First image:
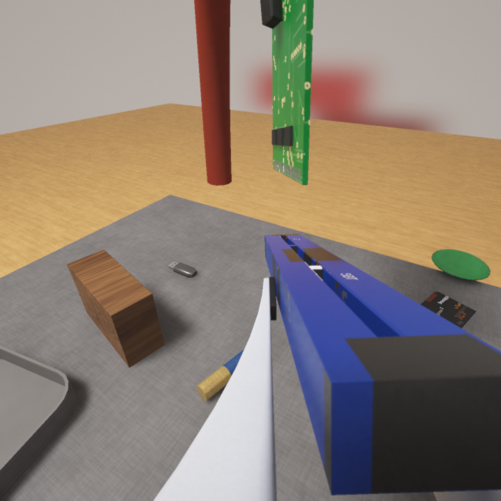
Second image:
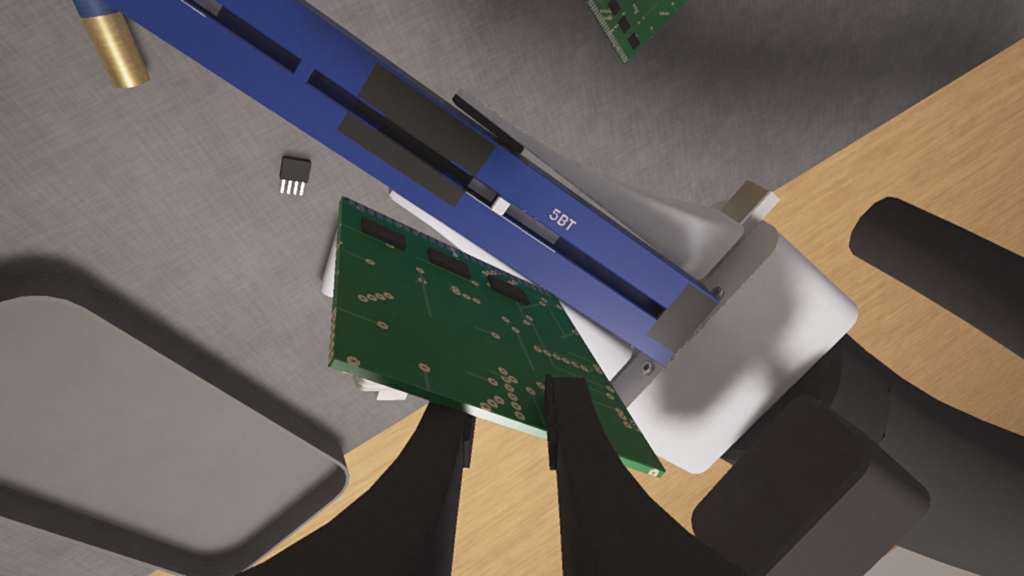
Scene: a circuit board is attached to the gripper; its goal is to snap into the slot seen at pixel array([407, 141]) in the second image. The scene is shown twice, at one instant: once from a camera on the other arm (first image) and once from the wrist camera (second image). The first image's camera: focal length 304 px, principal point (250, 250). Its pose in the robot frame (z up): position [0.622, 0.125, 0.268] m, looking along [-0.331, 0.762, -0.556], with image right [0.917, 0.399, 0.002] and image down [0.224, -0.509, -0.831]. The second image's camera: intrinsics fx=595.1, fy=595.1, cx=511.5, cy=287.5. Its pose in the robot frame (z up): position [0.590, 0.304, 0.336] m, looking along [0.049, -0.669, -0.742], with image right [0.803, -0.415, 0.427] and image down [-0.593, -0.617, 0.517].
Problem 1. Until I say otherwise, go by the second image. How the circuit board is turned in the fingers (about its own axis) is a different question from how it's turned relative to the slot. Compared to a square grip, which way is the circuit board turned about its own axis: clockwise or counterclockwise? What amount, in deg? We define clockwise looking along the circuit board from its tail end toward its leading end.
clockwise, 30.5°

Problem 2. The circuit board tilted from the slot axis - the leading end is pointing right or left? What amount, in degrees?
left, 9.8°

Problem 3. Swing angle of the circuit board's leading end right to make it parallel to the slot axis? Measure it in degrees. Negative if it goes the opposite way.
+9.8

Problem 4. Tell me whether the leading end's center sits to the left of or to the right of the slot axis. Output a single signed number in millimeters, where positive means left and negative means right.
-12.6

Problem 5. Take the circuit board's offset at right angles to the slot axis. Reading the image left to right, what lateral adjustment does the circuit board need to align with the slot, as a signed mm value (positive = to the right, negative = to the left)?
-12.6 mm

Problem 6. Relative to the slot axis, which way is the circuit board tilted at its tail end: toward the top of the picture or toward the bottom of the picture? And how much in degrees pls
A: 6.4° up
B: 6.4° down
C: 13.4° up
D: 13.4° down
B

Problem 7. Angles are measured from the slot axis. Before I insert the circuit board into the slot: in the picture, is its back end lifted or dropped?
Dropped

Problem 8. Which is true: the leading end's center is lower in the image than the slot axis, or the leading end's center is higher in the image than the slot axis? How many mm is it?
lower, 19.7 mm

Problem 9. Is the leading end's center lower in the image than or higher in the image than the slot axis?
lower

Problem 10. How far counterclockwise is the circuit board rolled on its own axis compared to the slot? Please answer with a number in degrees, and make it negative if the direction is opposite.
+4.5
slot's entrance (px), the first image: (302, 253)
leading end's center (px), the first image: (286, 175)
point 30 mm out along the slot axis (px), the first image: (301, 184)
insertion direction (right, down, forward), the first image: [0.04, 0.99, 0.14]
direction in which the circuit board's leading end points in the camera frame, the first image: [0.03, 0.94, 0.34]
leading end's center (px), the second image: (455, 251)
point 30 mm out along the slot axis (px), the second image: (392, 159)
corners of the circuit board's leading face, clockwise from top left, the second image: (345, 196), (552, 292), (548, 298), (342, 203)
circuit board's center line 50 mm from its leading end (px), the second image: (506, 388)
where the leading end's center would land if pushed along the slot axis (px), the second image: (459, 215)
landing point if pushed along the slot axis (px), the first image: (288, 263)
